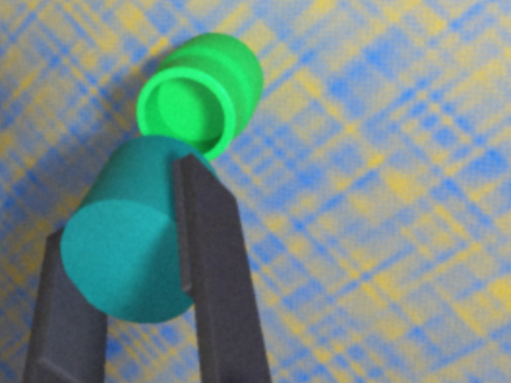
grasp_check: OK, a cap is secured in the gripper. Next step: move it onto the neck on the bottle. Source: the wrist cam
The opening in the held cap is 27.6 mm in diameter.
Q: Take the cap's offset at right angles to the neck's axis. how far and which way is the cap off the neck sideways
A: 5 mm left
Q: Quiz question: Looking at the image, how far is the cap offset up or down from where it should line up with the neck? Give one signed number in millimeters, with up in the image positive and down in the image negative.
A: -19 mm
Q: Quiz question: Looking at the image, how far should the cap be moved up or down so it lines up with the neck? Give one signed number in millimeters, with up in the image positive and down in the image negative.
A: +19 mm
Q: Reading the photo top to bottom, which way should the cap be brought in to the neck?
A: Toward the top
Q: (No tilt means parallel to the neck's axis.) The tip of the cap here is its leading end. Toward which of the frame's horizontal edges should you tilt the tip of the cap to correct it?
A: Toward the bottom edge
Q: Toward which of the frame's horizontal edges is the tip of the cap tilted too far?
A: Toward the top edge
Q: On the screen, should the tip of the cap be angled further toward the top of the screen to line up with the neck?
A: No
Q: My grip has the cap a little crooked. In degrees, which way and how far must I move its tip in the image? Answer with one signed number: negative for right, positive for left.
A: -4°
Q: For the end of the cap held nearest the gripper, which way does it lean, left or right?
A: right
